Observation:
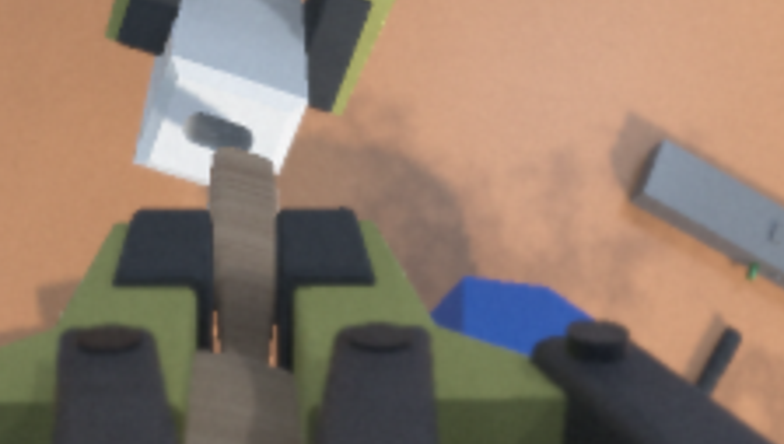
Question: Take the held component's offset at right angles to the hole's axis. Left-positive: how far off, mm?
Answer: -3.8 mm
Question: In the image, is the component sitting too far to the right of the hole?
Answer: Yes
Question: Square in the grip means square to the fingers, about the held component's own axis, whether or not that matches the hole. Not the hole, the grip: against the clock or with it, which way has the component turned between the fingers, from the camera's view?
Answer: with
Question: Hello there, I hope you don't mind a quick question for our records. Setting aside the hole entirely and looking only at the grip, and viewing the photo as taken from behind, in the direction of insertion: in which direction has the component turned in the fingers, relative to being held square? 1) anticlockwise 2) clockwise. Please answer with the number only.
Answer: 2
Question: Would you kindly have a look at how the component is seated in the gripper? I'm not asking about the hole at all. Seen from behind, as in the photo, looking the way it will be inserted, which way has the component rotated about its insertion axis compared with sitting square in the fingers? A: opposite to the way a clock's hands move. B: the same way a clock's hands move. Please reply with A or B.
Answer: B
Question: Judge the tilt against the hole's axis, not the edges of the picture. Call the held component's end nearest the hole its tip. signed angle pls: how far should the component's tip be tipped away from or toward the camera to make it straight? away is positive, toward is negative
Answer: -14°
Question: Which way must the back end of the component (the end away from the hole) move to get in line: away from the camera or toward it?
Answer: Away from the camera
